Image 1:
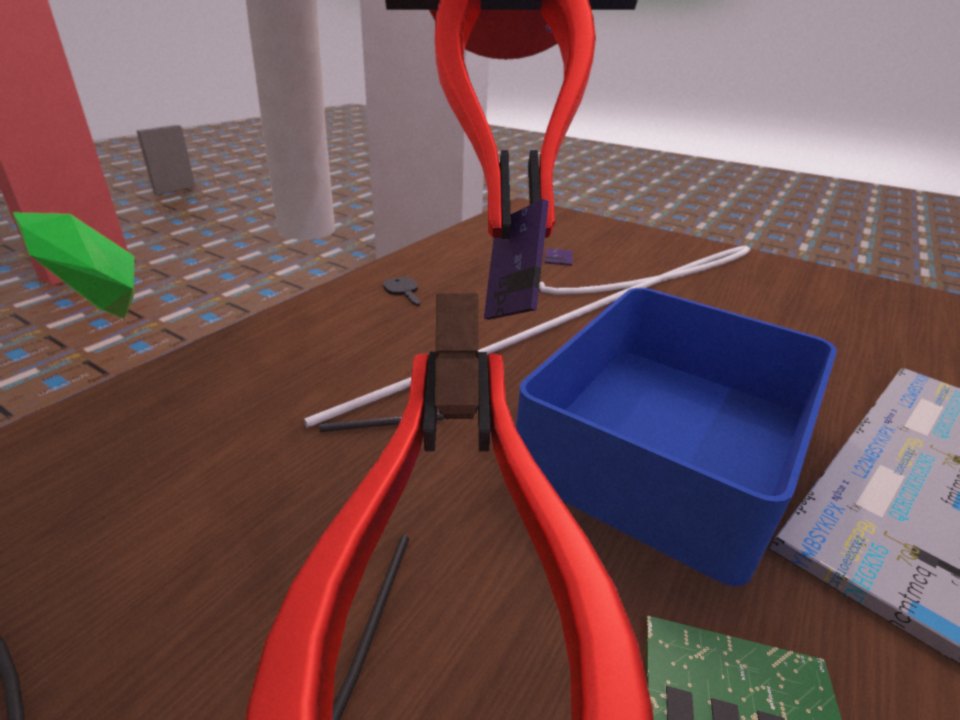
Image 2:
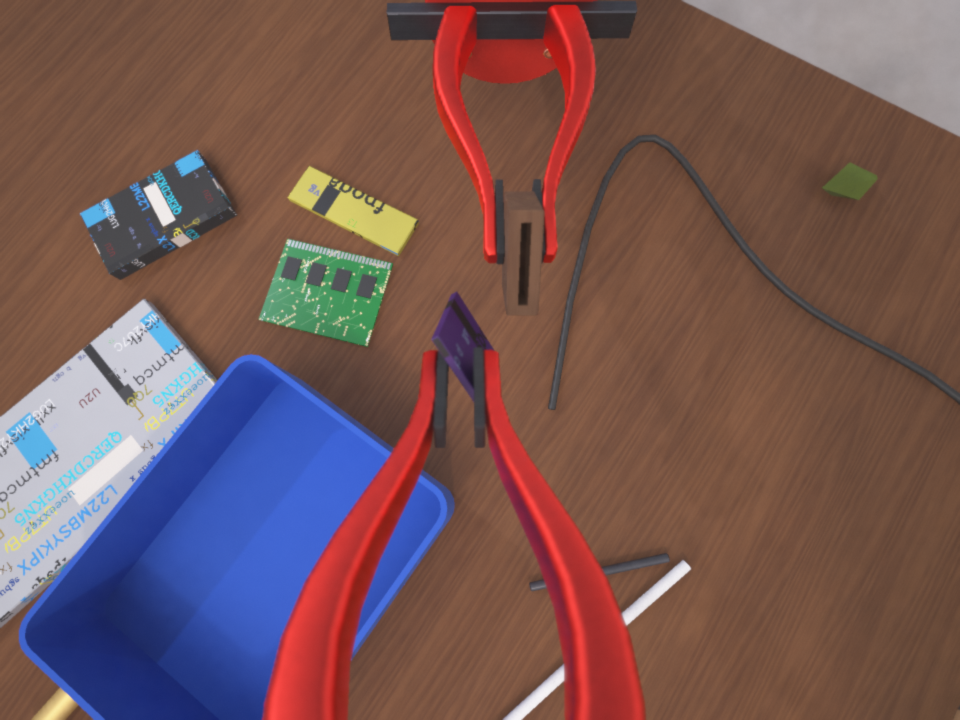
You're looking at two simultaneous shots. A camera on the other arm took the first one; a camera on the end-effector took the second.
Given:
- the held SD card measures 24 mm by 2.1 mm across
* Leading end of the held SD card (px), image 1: (508, 314)
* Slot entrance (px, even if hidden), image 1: (458, 308)
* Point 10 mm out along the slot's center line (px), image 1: (458, 271)
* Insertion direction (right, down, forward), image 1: [0.00, 0.99, -0.15]
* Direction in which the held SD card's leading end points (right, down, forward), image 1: [-0.12, 0.98, -0.13]
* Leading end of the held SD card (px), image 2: (475, 325)
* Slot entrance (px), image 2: (524, 265)
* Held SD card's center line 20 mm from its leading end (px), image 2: (466, 355)
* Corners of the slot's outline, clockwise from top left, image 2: (520, 222), (531, 222), (527, 305), (517, 305)
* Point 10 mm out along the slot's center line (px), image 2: (527, 277)
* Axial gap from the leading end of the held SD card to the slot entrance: 2.5 mm
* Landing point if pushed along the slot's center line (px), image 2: (475, 322)
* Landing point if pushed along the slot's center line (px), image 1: (508, 323)
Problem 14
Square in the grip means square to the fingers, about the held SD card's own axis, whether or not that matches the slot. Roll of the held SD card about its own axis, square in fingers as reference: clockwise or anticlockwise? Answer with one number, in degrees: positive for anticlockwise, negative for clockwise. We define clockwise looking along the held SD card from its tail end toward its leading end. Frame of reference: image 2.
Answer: +31
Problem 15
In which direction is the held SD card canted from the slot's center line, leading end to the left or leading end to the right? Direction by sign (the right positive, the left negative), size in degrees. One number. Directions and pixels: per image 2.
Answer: +7
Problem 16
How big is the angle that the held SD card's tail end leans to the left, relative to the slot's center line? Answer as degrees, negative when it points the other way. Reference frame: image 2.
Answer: +7
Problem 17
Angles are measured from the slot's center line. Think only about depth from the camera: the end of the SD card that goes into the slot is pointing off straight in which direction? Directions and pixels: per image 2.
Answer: Away from the camera
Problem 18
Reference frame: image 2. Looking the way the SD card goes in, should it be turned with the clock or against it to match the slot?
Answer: With it
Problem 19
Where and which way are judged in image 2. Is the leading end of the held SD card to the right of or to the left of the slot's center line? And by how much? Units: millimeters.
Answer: 16.7 mm left
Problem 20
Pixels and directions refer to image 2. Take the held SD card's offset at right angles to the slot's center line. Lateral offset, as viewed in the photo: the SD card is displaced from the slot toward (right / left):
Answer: Left
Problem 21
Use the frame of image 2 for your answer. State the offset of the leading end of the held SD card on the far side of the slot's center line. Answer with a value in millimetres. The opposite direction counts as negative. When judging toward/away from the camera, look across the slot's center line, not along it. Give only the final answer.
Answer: +15.7
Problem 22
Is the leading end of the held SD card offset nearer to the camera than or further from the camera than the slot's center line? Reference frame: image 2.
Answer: Further
